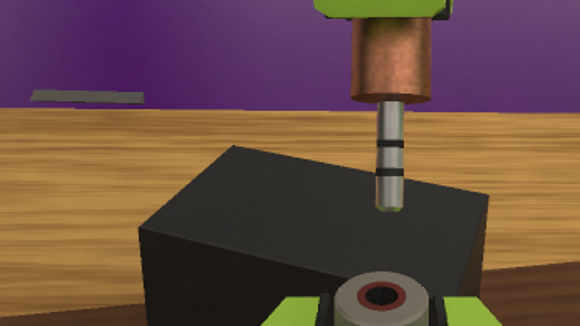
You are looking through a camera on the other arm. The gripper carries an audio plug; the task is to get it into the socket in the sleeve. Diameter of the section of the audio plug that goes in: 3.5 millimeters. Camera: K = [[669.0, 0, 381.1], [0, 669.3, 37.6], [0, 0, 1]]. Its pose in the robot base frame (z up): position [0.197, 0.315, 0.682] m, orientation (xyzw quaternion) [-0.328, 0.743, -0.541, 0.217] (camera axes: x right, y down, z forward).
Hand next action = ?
Tilt the audio plug's tail end 25° toward the viewer, pivoting on its tip. Move the audio plug 0.9 mm to the left and 1.0 mm toward the viewer. Then push it straight in.

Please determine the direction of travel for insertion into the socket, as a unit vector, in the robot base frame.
[-0.11, 0.06, -0.99]

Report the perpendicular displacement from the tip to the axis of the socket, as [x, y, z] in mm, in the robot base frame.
[0.0, 1.4, 0.1]
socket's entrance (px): (381, 295)
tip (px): (389, 211)
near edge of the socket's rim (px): (381, 305)
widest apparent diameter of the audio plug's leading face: 20 px
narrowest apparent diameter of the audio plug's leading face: 0 px
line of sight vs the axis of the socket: 57°

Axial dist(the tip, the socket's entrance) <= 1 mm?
no
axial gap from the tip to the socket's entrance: 11.1 mm
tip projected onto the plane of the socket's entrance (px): (389, 291)
